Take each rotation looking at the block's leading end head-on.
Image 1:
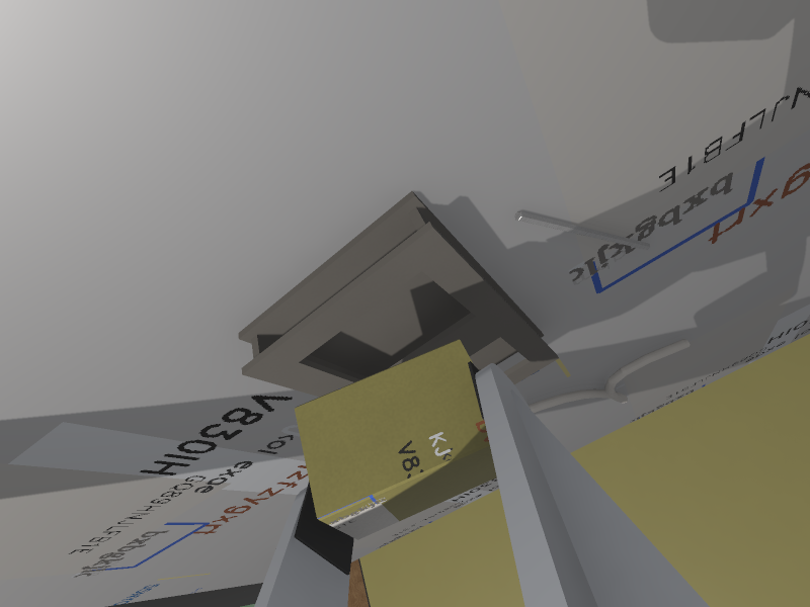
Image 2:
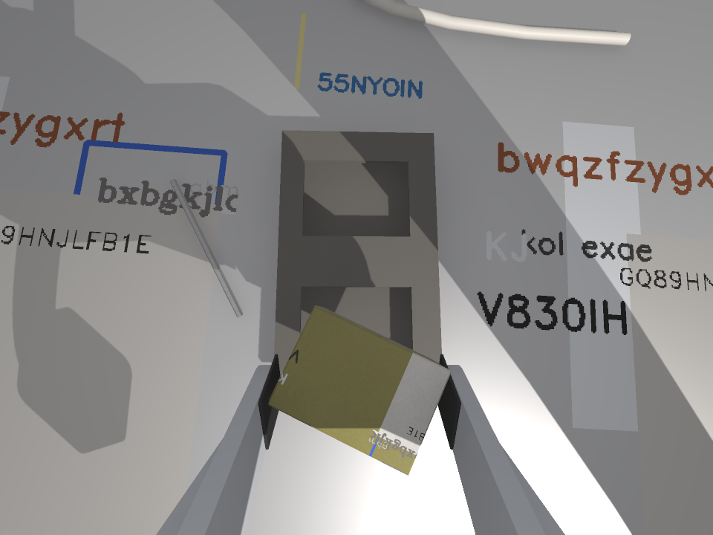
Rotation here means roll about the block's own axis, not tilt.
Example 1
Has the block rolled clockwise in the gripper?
no
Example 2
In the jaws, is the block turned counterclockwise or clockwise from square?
counterclockwise
